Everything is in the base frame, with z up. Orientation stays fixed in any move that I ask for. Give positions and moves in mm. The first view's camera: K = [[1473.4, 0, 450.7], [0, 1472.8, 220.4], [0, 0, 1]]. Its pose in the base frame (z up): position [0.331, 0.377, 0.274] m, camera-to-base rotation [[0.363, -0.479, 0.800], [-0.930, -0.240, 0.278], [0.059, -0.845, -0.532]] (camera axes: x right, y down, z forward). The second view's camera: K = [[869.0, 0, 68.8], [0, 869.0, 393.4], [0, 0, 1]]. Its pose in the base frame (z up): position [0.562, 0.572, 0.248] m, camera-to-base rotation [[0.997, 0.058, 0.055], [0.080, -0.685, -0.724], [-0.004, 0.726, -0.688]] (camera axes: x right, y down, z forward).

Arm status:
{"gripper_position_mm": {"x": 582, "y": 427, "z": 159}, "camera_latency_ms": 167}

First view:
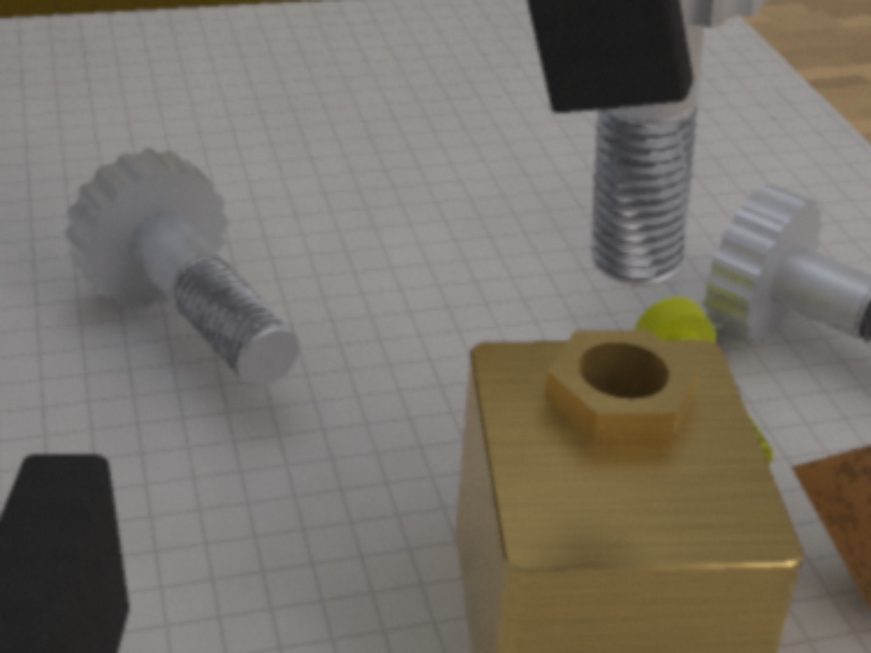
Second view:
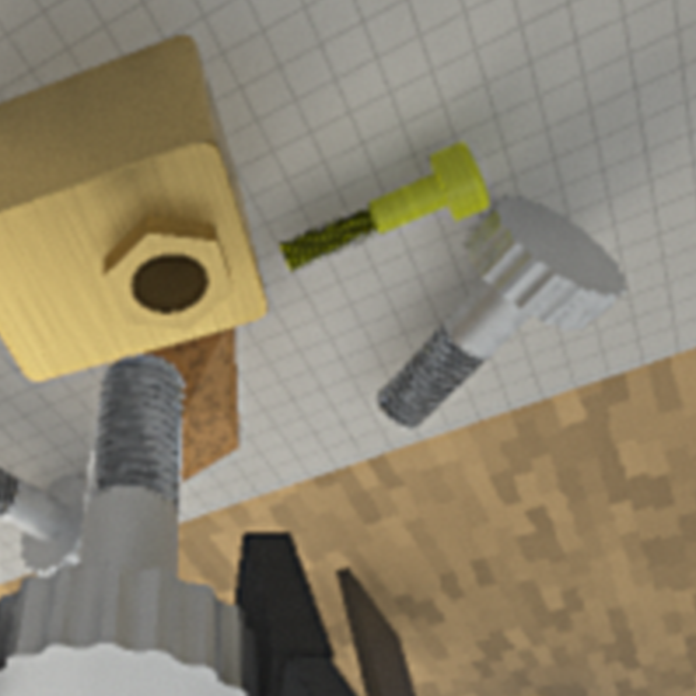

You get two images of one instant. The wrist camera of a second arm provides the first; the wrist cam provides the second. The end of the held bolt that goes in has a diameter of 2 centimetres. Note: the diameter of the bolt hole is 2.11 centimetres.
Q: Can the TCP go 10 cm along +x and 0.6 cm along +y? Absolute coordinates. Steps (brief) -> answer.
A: Now at {"x": 582, "y": 427, "z": 159}
Move by {"x": 100, "y": 6, "z": 0}
x: 582 + 100 = 682
y: 427 + 6 = 433
z: 159 + 0 = 159
So: {"x": 682, "y": 433, "z": 159}
